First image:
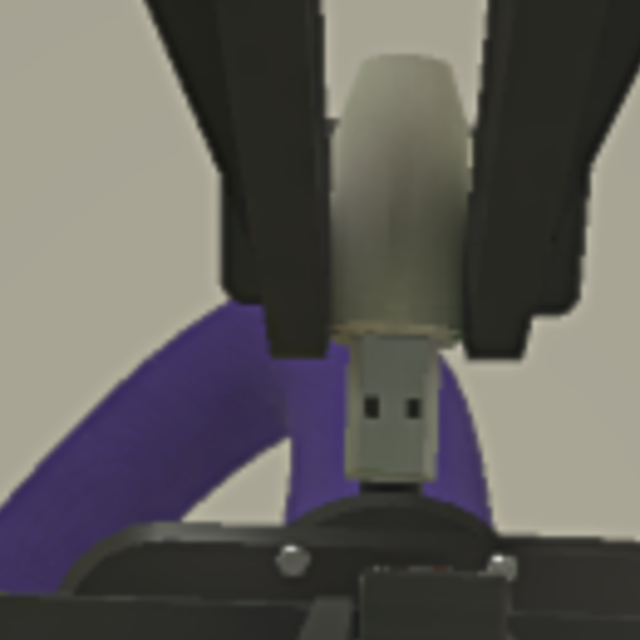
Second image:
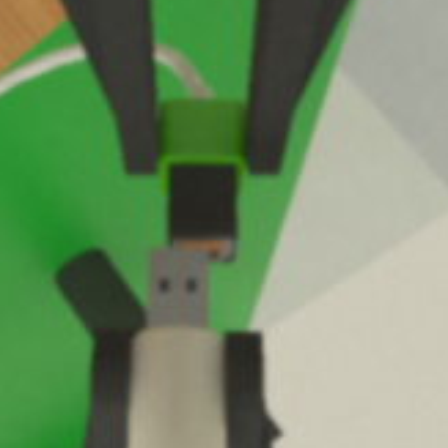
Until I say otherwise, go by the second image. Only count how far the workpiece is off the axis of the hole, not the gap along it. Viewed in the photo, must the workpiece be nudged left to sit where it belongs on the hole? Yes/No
No
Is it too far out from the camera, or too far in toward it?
Too far in toward the camera, 15.1 mm.
